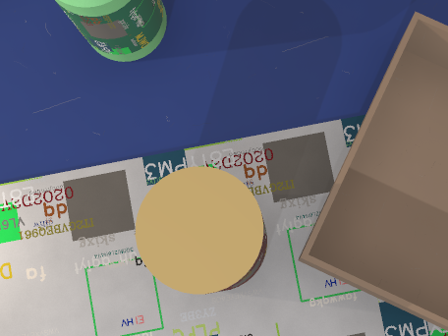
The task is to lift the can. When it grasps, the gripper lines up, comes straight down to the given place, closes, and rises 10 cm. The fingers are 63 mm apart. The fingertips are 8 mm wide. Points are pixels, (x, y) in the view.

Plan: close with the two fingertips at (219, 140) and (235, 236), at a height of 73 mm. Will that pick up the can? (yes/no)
no
